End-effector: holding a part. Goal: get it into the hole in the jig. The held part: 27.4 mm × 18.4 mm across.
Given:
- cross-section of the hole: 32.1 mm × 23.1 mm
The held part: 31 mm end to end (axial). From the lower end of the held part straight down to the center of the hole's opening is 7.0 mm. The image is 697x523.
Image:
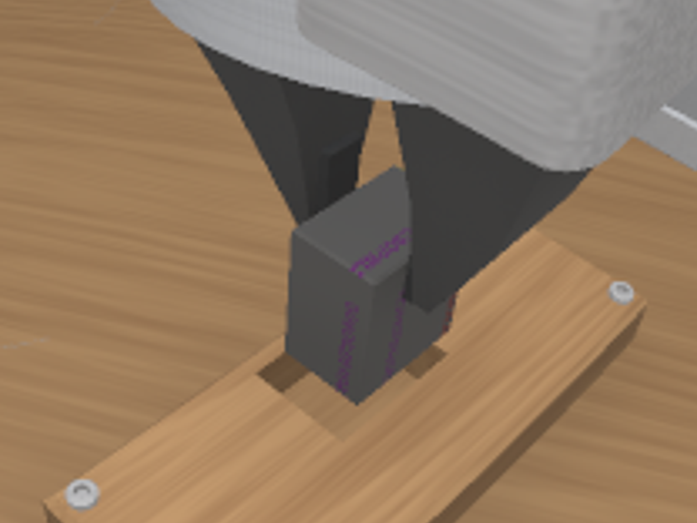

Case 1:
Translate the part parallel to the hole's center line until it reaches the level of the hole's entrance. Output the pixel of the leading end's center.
(364, 367)
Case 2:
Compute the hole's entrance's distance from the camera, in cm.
19.1 cm
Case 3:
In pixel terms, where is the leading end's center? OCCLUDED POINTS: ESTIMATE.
(368, 343)
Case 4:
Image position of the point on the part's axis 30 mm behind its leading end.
(385, 222)
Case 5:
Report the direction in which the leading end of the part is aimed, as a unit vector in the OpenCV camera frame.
[0.03, 0.68, 0.73]
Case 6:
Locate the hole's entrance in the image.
(353, 363)
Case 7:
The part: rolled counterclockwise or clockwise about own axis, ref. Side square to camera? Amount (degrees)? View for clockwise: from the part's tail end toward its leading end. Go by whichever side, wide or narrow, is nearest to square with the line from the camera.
Clockwise, 35°
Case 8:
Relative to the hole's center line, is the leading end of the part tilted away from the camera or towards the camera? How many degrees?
0°
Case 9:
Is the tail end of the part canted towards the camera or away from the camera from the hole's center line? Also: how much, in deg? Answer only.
0°
